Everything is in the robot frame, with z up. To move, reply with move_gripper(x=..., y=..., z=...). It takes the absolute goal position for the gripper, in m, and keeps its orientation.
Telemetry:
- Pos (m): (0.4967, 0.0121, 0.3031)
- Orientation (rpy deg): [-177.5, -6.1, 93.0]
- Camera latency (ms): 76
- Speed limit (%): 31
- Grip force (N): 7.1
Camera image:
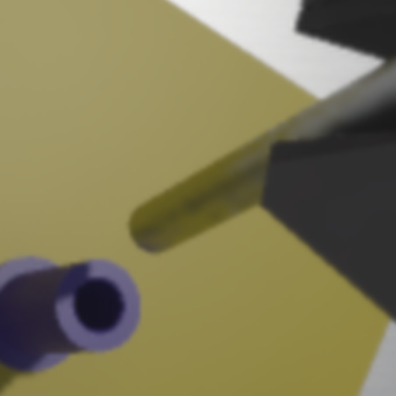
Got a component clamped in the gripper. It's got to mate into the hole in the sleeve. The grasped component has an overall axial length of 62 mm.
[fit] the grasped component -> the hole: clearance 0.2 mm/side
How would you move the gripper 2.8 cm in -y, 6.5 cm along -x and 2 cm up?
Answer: move_gripper(x=0.4317, y=-0.0159, z=0.3231)
